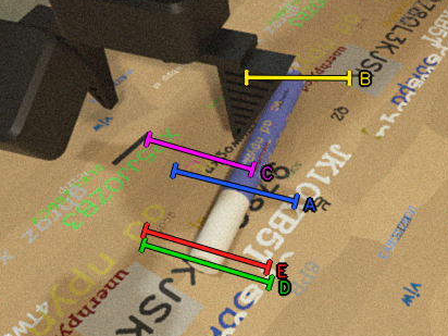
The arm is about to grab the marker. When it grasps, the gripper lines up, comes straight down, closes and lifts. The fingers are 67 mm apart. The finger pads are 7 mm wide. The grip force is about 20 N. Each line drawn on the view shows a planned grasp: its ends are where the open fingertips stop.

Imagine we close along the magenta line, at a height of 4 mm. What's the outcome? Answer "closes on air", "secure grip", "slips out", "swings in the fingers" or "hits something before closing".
hits something before closing
